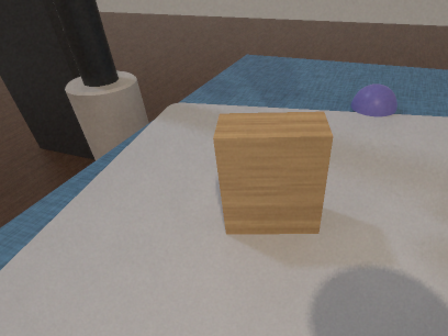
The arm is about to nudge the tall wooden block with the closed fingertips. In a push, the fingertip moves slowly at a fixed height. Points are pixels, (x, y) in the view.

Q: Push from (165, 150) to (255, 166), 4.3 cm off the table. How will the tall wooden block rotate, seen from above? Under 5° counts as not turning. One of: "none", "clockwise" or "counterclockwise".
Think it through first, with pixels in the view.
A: In the view, it goes mostly right.
The center of mass is at (272, 177). Projected to the push's height, it's at (272, 169).
The push's line passes through the center of mass.
Pushing right, through the center of mass, slides it with almost no turn.
Answer: none
